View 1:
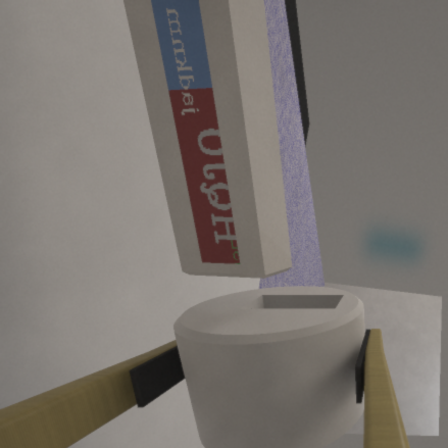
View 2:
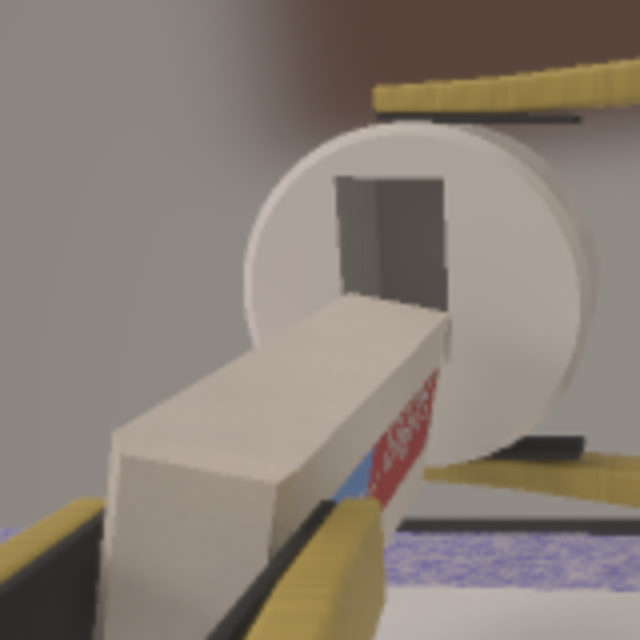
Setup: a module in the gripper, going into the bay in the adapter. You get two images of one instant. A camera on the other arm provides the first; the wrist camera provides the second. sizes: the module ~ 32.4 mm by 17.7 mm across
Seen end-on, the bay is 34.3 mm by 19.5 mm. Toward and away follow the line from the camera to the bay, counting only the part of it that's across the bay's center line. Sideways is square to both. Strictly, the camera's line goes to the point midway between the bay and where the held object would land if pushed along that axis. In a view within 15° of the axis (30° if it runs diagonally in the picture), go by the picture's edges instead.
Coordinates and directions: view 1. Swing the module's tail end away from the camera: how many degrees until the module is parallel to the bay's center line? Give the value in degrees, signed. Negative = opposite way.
0.0
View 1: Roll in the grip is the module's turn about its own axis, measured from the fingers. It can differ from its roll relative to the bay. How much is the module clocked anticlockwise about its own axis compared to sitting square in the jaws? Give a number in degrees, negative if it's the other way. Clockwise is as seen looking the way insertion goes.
-11.5
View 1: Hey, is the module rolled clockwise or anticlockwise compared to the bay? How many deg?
Clockwise, 11.5 degrees
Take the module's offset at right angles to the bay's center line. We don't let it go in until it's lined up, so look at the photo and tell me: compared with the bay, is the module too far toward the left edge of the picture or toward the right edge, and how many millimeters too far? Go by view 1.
Toward the left edge, 18.1 mm
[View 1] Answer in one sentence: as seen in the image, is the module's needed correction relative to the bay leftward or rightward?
Its needed correction is rightward.
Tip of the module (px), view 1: (240, 272)
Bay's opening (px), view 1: (296, 301)
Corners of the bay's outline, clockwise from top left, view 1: (239, 309), (262, 295), (343, 294), (335, 308)
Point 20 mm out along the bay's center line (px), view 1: (290, 250)
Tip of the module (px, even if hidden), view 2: (387, 390)
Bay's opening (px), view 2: (393, 272)
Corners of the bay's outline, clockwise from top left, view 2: (334, 176), (443, 177), (450, 363), (346, 363)
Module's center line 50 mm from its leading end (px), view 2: (313, 470)
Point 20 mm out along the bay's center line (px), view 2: (370, 287)
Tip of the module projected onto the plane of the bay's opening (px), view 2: (400, 376)
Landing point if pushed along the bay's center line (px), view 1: (245, 301)
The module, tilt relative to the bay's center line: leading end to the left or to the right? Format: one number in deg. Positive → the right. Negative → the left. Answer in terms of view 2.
0.0
